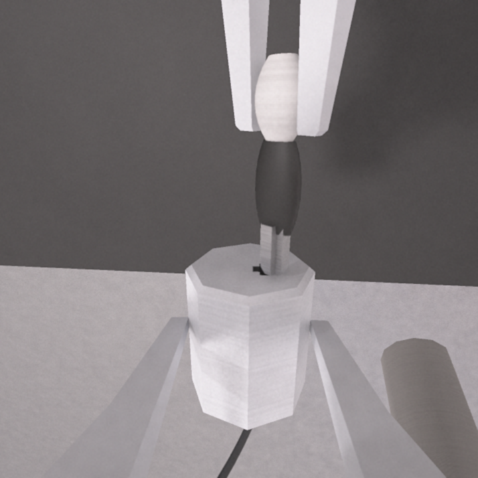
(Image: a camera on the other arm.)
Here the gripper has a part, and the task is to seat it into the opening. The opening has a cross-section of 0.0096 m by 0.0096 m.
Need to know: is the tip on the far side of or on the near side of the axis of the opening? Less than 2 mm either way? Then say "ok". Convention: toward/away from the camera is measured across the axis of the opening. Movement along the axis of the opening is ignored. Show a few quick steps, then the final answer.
Tip at (273, 272), opening at (265, 269)
Gap along the axis ≈ 1.8 mm
Pushed straight in, it lands at (273, 276)
Its miss has a component of 7.0 px to the near side
Scale that way ≈ 1.29 px/mm
Offset = 7.0 / 1.29 = 5.4 mm
Final answer: Near side
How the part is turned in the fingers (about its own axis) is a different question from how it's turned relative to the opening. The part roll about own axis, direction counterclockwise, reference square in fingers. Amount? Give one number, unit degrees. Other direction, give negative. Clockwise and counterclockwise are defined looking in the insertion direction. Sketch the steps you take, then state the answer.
Across its tip, its midline runs from (266, 269) to (280, 274)
Square in the fingers, that would run from (266, 269) to (280, 274)
So it's rolled about 0°
Final answer: 0
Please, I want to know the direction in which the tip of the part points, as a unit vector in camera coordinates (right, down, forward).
[0.00, 0.94, 0.35]
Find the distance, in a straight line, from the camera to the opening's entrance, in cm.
12.5 cm
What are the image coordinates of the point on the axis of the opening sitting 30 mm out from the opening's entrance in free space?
(268, 187)
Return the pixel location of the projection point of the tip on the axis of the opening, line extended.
(265, 264)
